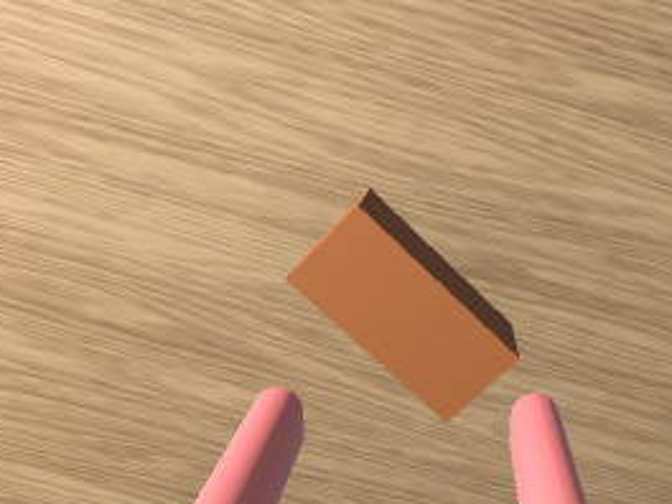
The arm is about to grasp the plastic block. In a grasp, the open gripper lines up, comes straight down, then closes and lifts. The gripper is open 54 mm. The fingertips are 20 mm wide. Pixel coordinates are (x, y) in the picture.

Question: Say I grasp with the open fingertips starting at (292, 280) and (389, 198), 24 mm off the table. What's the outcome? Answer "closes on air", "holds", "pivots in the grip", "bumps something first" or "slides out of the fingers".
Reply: holds
